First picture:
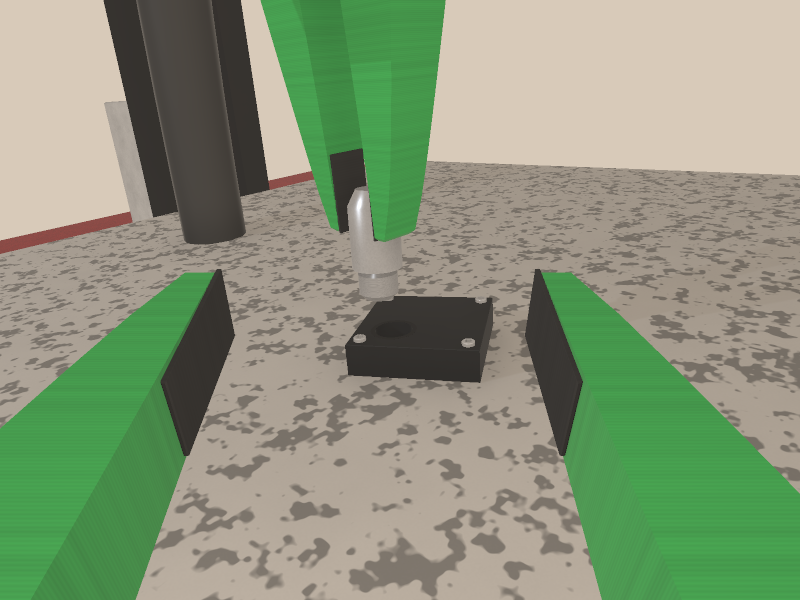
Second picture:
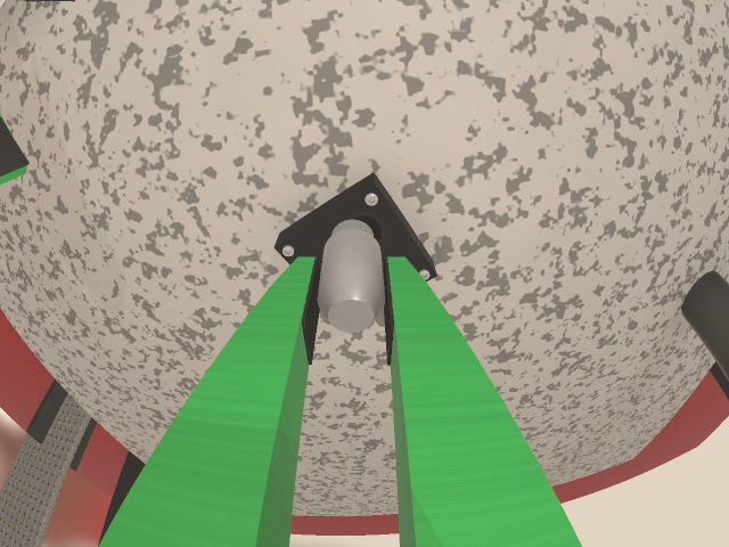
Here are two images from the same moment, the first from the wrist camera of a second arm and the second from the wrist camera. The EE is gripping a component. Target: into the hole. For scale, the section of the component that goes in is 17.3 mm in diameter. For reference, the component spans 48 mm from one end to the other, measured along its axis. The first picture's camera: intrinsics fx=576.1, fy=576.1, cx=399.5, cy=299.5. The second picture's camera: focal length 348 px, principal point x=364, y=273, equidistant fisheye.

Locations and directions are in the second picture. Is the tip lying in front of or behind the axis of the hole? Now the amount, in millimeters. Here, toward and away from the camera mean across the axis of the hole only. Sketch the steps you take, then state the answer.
The second picture: tip at x=352, y=234, hole at x=363, y=232
The first picture: tip at x=379, y=296, hole at x=393, y=329
Let g be the gap along the axis, d the offset away from the second picture's camera, and s the offset to the right in the second picture
s ≈ -4.8 mm
In the second picture it looks 0.9 mm out along the axis: 0.49 g + 0.87 d + 0.03 s = 0.9
In the first picture it looks 14.9 mm out along the axis: 0.91 g + 0.26 d + 0.32 s = 14.9
Solving: g = 21.1 mm, d = -10.7 mm
Answer: 10.7 mm in front
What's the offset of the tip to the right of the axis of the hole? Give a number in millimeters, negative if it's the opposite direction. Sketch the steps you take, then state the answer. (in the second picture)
Tip at x=352, y=234, hole at x=363, y=232
Gap along the axis ≈ 21.0 mm
Pushed straight in, it lands at x=353, y=212
Its miss has a component of 10.2 px to the left
Scale that way ≈ 2.1 px/mm
Offset = 10.2 / 2.1 = 4.9 mm
Answer: -4.9
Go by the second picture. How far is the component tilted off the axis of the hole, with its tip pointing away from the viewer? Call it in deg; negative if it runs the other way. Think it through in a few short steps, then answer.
If it were straight, the component would be seen about 30° from end-on
It's seen about 31° from end-on
Its back end leans 31 - 30 = 1° away from the viewer, so its tip points toward the viewer
Answer: -1
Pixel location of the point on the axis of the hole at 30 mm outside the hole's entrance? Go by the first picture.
x=388, y=269
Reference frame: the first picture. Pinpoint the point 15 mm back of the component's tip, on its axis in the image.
x=377, y=264
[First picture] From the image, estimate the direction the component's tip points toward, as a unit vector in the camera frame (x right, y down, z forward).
[0.05, 0.94, 0.33]
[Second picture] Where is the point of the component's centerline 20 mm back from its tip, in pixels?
x=352, y=262
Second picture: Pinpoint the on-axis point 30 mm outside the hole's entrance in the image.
x=363, y=268
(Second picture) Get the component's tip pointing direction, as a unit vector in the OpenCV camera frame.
[-0.02, -0.61, 0.79]
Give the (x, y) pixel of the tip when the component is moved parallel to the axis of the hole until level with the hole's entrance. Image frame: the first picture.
x=383, y=339
